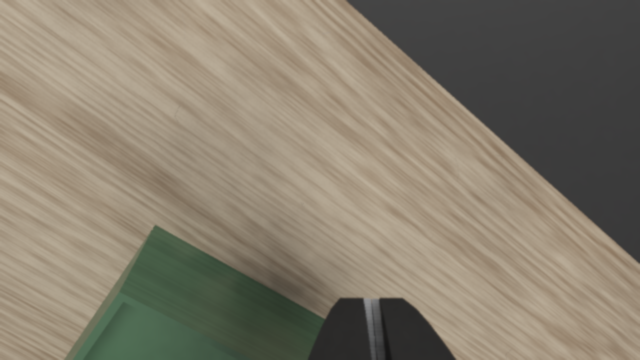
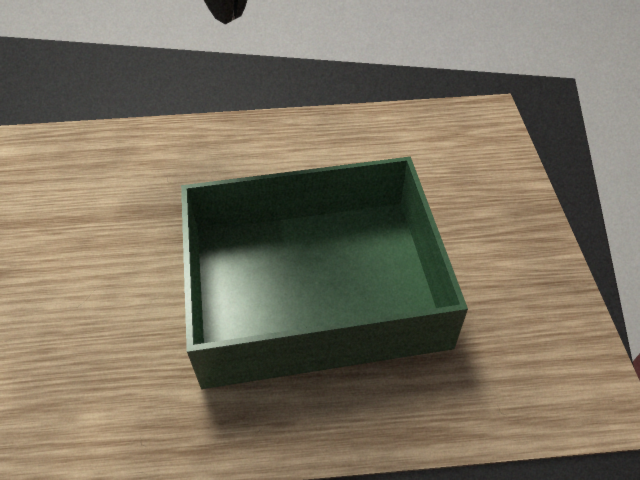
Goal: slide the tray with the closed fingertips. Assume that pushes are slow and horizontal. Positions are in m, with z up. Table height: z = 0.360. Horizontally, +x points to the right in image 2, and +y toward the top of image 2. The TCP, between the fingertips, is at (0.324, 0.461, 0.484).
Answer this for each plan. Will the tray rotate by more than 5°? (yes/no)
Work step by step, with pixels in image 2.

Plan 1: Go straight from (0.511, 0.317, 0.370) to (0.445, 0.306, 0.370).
Center of mass: (313, 271)
Path: (471, 253) to (387, 265)
Looking along the push, its line passes 0.002 m right of the center of mass.
That leaves almost no lever to turn it.
Answer: no
